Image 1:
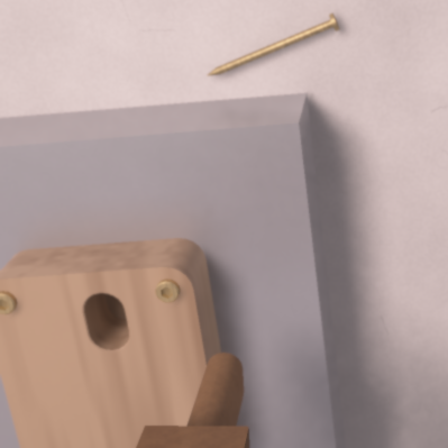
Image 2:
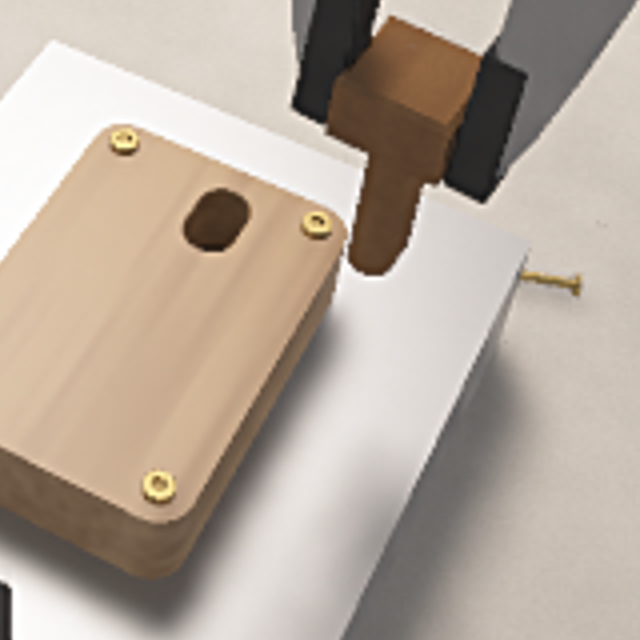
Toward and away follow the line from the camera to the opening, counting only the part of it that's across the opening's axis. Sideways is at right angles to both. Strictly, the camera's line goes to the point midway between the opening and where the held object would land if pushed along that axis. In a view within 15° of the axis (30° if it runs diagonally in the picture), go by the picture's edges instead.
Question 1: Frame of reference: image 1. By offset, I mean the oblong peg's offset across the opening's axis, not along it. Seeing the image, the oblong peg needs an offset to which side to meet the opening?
The left

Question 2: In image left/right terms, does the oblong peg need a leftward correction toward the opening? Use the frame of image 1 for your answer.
Yes

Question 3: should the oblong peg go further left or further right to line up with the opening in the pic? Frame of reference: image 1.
further left

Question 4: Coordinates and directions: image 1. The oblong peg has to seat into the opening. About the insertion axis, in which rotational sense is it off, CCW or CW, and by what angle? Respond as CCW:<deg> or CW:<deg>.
CW:5
